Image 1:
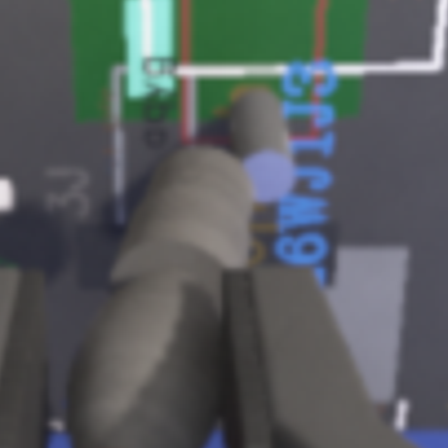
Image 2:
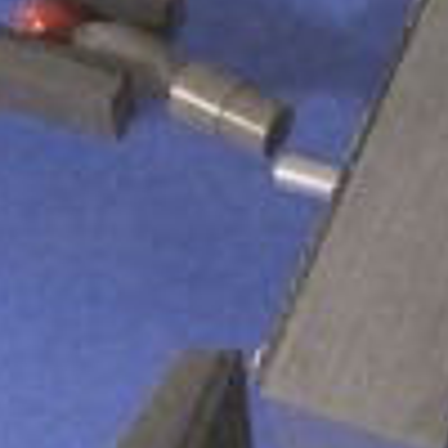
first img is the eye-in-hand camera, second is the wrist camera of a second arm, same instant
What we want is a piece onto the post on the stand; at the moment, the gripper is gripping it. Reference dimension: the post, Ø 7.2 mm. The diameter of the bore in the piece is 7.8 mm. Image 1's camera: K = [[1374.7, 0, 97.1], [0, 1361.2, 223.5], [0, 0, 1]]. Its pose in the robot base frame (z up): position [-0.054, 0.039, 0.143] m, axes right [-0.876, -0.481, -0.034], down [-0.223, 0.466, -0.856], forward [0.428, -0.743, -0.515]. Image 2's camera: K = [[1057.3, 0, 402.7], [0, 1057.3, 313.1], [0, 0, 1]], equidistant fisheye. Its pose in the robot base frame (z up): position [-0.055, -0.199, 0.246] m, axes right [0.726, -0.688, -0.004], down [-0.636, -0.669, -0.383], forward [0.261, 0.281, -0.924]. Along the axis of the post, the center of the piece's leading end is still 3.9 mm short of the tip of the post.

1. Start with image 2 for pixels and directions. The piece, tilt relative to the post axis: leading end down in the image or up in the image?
down
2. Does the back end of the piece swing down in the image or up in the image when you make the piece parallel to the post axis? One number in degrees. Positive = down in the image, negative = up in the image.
9
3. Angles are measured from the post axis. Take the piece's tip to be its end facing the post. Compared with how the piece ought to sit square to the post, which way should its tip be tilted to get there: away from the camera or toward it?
Away from the camera
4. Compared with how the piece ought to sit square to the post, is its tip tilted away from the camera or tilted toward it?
Toward it
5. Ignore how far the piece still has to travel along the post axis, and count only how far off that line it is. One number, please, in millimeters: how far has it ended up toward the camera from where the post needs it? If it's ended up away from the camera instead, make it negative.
-4 mm
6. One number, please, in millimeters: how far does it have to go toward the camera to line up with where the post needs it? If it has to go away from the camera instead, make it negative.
+4 mm
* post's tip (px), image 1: (266, 177)
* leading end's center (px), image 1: (202, 191)
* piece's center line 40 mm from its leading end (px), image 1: (147, 384)
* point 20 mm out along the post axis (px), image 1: (280, 262)
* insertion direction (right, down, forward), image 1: [0.03, -0.52, 0.86]
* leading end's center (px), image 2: (279, 132)
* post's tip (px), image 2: (281, 169)
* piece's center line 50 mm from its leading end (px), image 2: (95, 44)
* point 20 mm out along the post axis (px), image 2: (194, 143)
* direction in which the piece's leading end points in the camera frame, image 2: [0.87, 0.46, -0.18]
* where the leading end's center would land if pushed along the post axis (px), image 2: (296, 136)
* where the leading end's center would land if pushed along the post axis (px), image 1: (201, 175)
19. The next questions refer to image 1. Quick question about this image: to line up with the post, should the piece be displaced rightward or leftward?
It should be displaced rightward.
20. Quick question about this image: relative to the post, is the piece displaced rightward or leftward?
It's displaced leftward.
